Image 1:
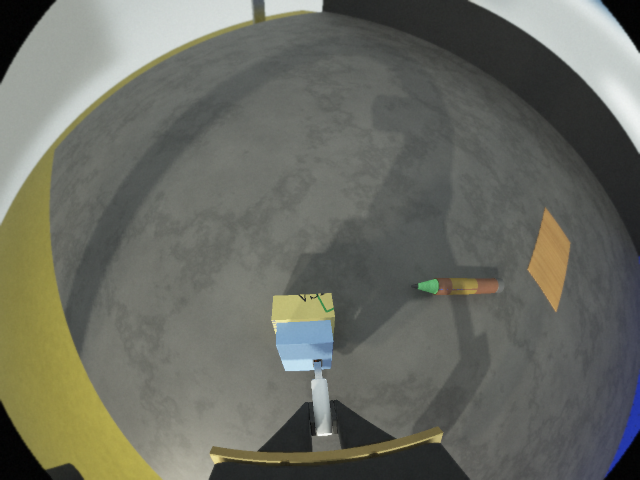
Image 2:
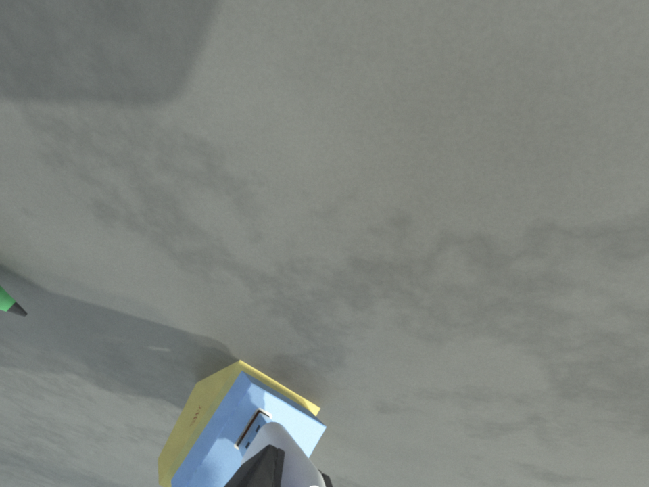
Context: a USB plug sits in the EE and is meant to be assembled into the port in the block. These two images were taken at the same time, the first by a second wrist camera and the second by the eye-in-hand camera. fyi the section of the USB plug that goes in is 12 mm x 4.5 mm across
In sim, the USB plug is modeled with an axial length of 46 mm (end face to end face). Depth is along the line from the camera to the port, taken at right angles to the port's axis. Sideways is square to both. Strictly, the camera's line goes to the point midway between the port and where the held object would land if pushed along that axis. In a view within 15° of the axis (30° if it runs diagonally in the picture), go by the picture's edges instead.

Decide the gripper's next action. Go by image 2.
It's lined up and straight, so push it straight in.
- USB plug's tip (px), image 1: x=317, y=365
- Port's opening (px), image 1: x=317, y=363
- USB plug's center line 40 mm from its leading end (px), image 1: x=323, y=425
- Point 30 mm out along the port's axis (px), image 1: x=321, y=407
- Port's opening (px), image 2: x=253, y=430
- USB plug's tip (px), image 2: x=254, y=432
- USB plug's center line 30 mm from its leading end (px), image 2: x=282, y=480
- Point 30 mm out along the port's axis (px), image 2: x=280, y=478
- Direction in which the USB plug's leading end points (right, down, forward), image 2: [-0.38, 0.02, 0.92]
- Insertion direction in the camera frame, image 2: [-0.38, 0.02, 0.92]
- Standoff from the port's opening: 0.0013 m
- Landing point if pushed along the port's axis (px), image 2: x=253, y=431
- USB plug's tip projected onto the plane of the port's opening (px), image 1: x=317, y=363
